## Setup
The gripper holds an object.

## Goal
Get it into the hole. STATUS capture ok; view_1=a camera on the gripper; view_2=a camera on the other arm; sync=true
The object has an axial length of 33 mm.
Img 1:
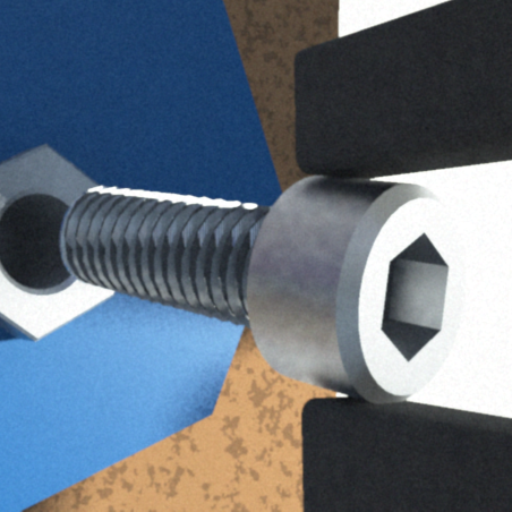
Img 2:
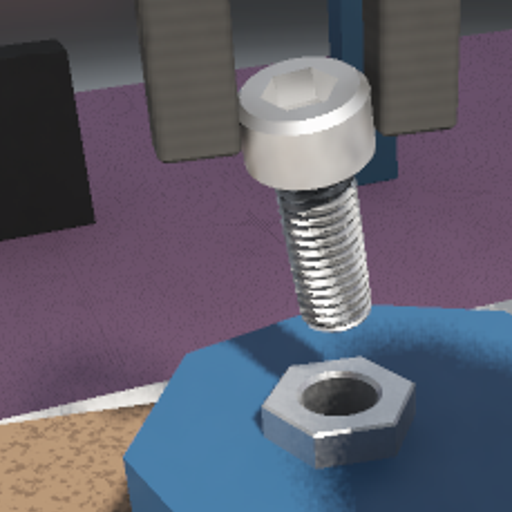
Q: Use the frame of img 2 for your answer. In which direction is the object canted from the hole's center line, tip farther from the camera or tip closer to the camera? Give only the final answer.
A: farther

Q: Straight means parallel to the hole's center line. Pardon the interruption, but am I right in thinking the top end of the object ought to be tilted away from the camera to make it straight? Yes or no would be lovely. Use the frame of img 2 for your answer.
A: Yes

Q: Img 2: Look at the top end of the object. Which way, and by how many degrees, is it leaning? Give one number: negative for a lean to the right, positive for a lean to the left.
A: +5°

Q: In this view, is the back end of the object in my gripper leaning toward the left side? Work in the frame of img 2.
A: Yes

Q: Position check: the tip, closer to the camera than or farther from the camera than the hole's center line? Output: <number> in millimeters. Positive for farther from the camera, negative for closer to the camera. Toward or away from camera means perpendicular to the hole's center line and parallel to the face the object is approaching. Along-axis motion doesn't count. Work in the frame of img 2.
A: 0.2
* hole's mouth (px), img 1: (42, 240)
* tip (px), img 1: (95, 235)
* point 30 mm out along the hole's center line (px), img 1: (194, 228)
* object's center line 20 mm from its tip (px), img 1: (258, 266)
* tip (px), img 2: (336, 309)
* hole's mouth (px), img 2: (339, 392)
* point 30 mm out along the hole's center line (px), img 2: (331, 189)
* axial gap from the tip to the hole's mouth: 13.1 mm
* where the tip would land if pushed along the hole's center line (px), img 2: (339, 392)
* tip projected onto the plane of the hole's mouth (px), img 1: (41, 240)
